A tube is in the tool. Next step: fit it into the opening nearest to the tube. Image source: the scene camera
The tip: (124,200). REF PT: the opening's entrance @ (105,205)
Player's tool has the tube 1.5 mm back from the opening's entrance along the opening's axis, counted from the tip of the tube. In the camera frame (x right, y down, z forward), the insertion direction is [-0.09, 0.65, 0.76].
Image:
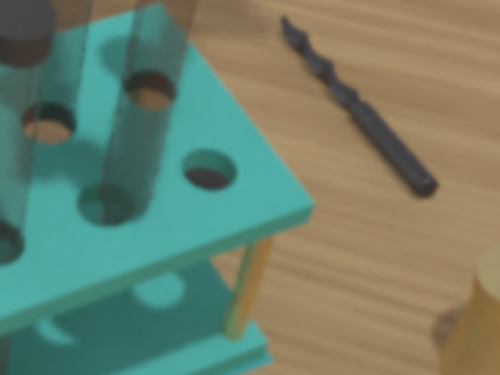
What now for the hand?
Swing the tube's back end 2° away from the camera, pivoting on its tip. Shift the tube 3.3 mm left and 0.8 mm towards the camera. Then push it straight in.

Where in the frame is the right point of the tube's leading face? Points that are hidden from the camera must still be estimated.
(147,204)

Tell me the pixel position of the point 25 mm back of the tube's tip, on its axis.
(143,112)

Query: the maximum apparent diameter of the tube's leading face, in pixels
47

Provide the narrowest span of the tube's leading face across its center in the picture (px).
36

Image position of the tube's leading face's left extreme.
(101,195)

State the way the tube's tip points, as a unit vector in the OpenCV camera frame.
[-0.09, 0.62, 0.78]

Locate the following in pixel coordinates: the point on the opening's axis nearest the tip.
(106,200)

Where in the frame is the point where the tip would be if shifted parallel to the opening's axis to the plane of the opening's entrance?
(123,205)
